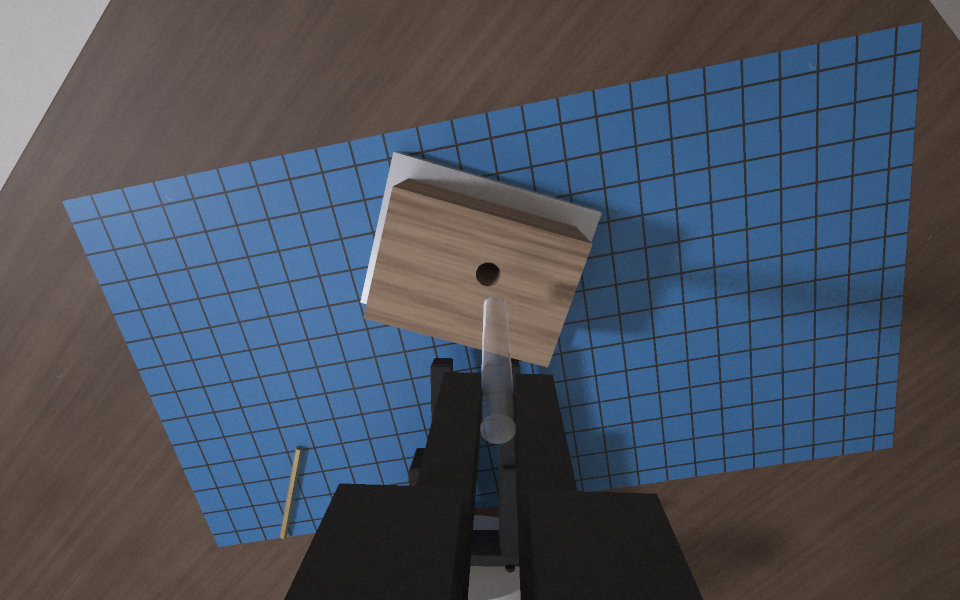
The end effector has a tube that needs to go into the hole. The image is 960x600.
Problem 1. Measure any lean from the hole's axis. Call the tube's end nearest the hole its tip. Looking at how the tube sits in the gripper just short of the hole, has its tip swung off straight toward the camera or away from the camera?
Its tip has swung 5° toward the camera.
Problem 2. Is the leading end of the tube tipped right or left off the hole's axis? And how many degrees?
0°
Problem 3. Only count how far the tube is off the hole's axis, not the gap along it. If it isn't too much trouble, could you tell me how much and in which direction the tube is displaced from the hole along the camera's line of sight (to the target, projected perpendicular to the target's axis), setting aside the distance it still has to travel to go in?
5 mm away from the camera
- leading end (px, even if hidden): x=495, y=304
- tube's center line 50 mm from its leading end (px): x=496, y=378
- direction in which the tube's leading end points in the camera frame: [0.02, -0.38, 0.92]
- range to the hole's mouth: 20.2 cm
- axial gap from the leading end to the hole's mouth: 23 mm
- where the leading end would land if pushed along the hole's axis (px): x=494, y=287
